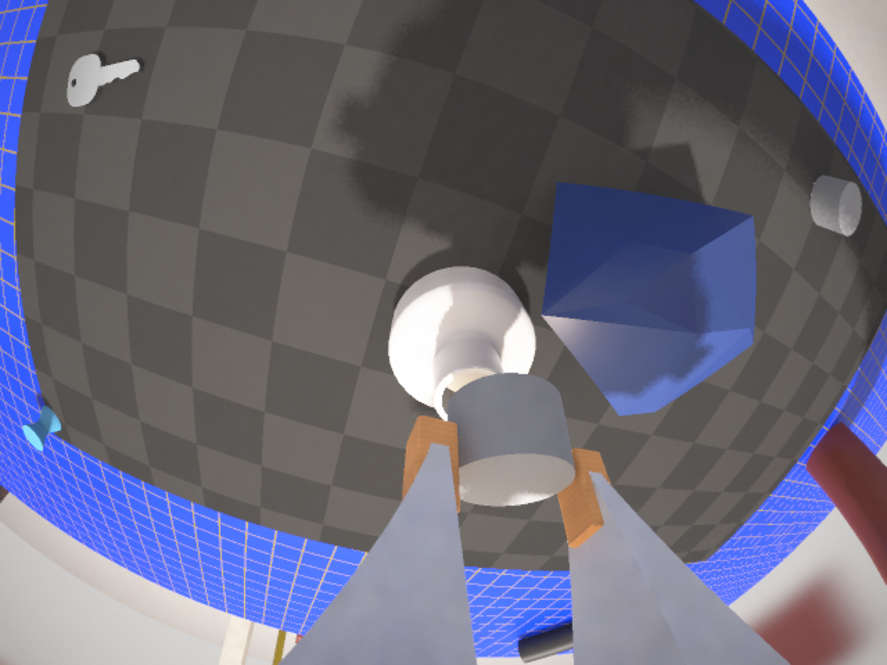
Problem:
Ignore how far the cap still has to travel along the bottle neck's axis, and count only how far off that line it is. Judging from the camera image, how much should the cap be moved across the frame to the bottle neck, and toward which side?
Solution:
7.5 mm toward the left

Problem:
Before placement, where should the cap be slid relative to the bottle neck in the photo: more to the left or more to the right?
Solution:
It should be slid more to the left.

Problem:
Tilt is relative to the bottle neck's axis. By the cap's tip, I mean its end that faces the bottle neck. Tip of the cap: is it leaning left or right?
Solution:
Right.

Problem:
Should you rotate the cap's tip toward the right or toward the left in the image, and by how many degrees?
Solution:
Toward the left, 8°

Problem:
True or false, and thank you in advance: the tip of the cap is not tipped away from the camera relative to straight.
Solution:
True

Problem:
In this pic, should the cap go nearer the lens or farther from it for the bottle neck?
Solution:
Farther

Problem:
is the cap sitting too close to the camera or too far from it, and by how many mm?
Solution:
too close to the camera, 5.9 mm
